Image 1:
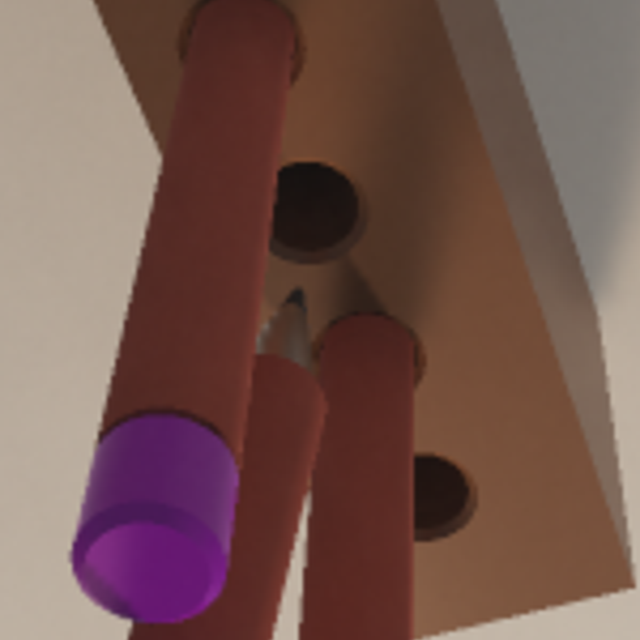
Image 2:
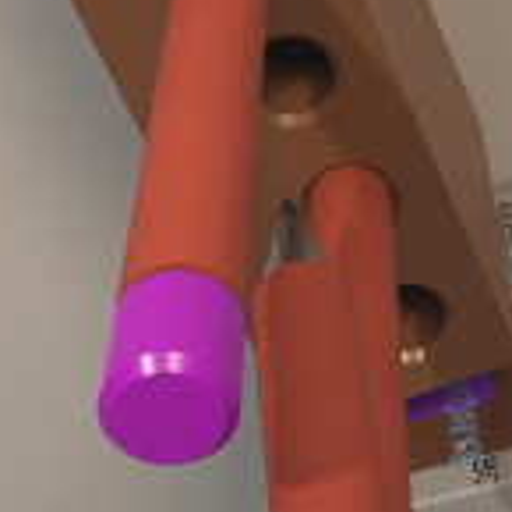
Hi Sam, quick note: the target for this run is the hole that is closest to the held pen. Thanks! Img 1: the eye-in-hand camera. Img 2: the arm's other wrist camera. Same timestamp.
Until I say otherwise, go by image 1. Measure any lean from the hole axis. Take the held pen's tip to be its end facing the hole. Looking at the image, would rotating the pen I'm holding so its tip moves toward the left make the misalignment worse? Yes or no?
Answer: No
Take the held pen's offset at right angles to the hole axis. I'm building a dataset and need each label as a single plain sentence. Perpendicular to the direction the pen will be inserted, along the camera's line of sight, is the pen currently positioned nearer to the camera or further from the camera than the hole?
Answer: It is positioned nearer to the camera.
